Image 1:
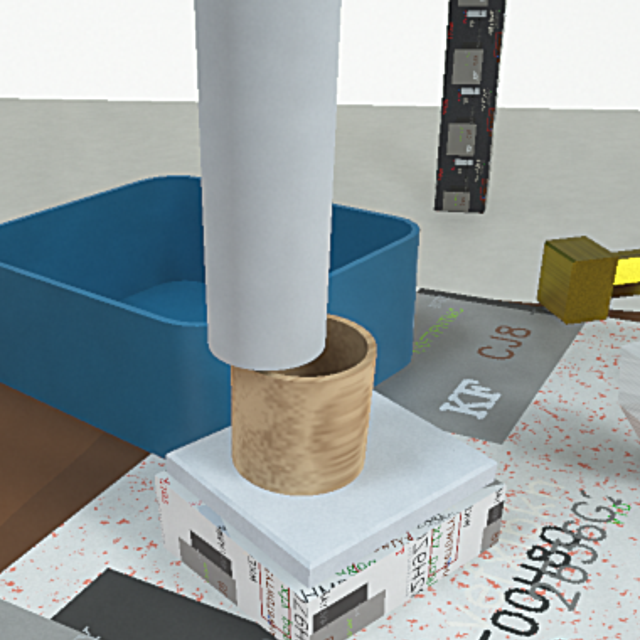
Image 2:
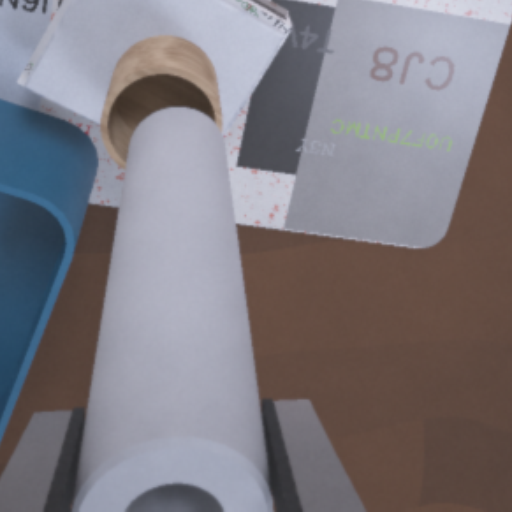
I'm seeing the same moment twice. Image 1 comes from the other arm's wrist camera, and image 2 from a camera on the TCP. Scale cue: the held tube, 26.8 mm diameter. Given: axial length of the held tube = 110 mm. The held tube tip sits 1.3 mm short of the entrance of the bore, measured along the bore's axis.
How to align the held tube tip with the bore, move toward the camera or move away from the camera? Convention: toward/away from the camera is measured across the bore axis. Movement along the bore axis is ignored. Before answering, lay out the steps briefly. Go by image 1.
Image 1: tip at [266, 341], bore at [303, 344]
Image 2: tip at [177, 152], bore at [162, 125]
Let g be the gap along the axis, d the offset away from image 1's camera, and s the offset to the right in image 1
s ≈ -8.5 mm
In image 1 it looks 0.3 mm out along the axis: 0.88 g + 0.47 d + 0.01 s = 0.3
In image 2 it looks 4.7 mm across the axis (right is positive): -0.92 d - 0.38 s = 4.7
Solving: g = 1.3 mm, d = -1.6 mm
=> away
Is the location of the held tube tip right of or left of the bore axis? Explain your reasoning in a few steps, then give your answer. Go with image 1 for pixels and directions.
Tip at [266, 341], bore at [303, 344]
Gap along the axis ≈ 1.3 mm
Pushed straight in, it lands at [266, 346]
Its miss has a component of 37.0 px left
Scale that way ≈ 4.34 px/mm
Offset = 37.0 / 4.34 = 8.5 mm
=> left
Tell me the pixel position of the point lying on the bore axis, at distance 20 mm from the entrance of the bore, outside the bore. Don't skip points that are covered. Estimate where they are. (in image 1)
[307, 261]
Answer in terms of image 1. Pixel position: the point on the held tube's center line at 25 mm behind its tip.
[266, 235]
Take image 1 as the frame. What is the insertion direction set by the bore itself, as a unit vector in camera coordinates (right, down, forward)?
[-0.01, 0.78, 0.63]
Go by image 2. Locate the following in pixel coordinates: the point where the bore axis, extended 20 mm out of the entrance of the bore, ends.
[160, 156]
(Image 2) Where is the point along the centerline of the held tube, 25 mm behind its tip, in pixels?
[176, 198]
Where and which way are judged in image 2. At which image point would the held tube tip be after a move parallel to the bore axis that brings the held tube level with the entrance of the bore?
[177, 150]
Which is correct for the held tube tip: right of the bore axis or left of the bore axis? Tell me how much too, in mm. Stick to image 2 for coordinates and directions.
right, 4.5 mm
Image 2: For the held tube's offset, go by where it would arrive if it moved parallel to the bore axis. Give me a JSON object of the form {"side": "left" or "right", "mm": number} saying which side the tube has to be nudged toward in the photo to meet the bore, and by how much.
{"side": "left", "mm": 4.5}
